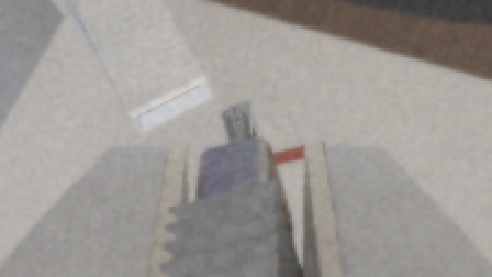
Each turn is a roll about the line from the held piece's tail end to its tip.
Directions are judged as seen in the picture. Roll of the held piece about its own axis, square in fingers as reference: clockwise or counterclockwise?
counterclockwise
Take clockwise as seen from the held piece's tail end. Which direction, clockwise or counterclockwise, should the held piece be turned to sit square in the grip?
clockwise
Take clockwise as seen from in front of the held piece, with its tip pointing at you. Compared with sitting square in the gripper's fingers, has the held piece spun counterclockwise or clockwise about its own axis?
clockwise
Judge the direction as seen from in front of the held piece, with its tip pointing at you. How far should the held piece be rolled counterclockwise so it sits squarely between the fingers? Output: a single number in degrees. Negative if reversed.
+16
